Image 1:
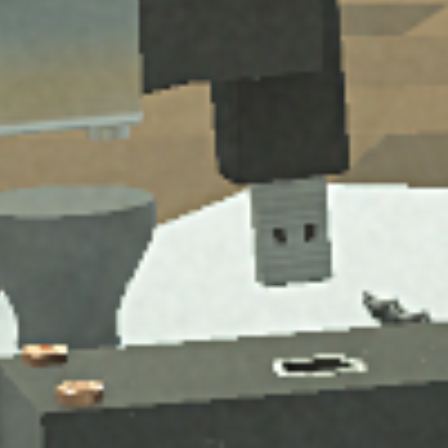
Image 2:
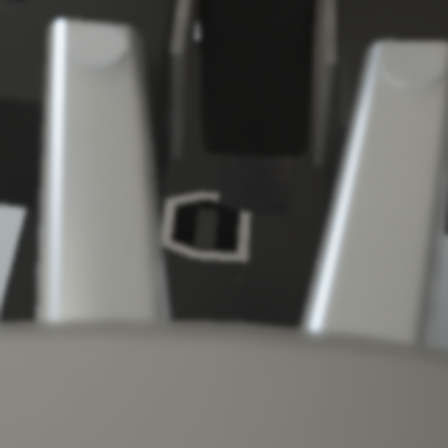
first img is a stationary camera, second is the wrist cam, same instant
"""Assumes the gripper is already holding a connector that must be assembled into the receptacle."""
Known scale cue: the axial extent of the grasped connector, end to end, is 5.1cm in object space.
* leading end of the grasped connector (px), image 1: (291, 280)
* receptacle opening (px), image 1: (316, 366)
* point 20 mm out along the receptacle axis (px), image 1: (311, 193)
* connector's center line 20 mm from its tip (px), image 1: (278, 103)
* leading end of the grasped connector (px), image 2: (255, 186)
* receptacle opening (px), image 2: (206, 225)
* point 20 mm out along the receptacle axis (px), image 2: (211, 101)
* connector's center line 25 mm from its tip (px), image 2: (259, 13)
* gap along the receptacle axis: 11.2 mm
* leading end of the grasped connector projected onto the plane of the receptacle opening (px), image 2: (250, 252)
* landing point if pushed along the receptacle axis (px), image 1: (294, 377)
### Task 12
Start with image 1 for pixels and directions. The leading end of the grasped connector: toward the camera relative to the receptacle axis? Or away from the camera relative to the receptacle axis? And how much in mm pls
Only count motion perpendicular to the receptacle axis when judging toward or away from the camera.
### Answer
toward, 5.8 mm
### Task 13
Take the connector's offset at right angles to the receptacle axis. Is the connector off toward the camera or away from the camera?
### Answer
toward the camera
